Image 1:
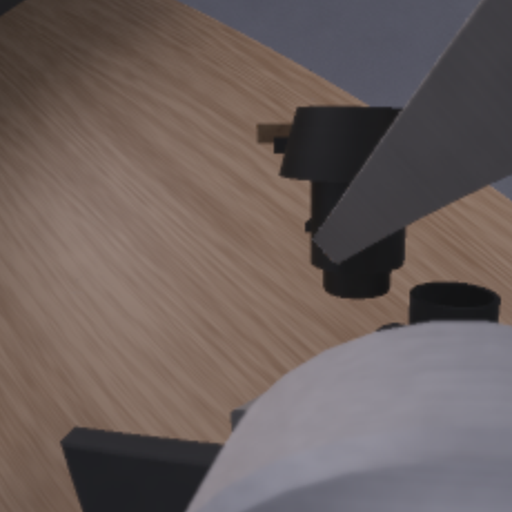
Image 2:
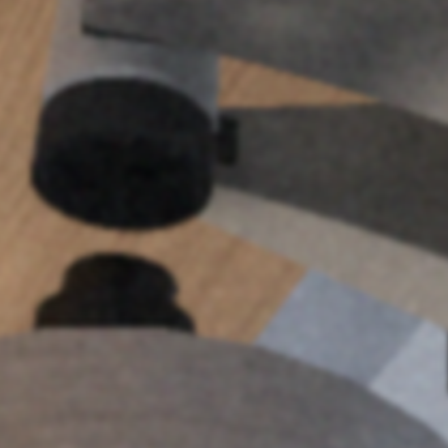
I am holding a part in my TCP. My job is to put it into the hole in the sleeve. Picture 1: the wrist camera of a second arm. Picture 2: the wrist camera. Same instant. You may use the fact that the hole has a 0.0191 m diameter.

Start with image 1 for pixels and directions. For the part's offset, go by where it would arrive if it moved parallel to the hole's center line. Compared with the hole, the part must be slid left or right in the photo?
Right

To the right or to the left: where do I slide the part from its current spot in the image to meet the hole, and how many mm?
To the right, 24.5 mm

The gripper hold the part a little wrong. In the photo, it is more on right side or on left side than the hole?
Left side
